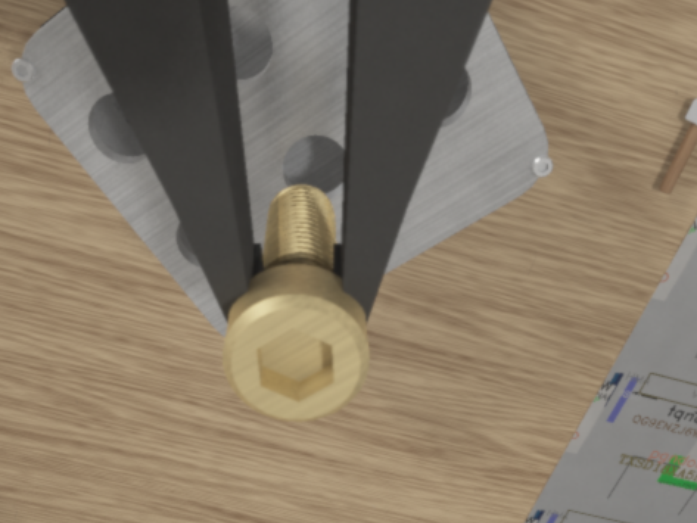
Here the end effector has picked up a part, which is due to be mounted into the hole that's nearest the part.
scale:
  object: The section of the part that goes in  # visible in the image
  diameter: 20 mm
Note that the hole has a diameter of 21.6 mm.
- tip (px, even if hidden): (301, 216)
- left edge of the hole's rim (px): (282, 168)
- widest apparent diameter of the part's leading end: 62 px
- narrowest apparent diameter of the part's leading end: 59 px
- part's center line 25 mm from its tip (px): (300, 250)
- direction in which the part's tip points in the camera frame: [0.00, -0.58, 0.82]
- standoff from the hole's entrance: 29.4 mm
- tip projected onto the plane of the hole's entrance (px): (303, 182)

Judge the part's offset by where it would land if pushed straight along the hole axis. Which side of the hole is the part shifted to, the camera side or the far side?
The far side, 4.2 mm.

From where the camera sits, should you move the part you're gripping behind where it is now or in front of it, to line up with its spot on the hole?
In front
